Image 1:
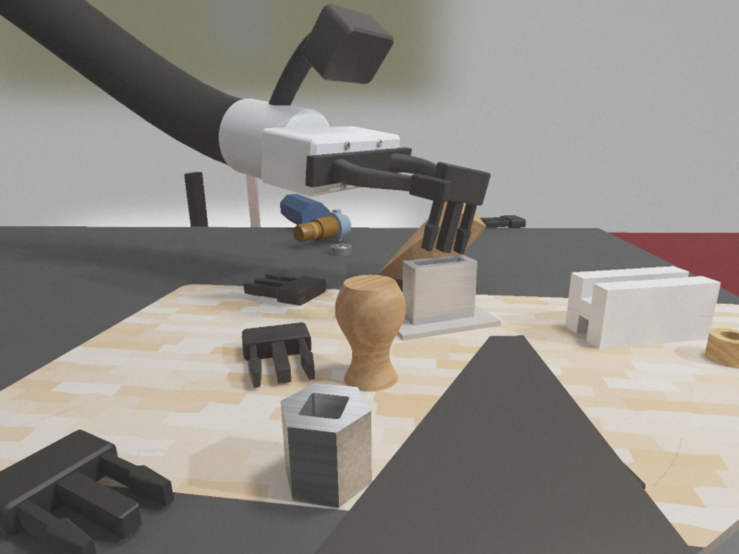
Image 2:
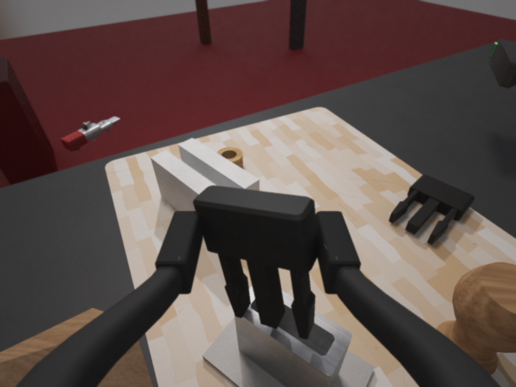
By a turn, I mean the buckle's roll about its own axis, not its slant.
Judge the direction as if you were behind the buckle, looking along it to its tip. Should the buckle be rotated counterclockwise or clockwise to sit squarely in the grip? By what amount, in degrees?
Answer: counterclockwise, 26.7 deg

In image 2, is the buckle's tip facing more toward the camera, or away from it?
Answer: away
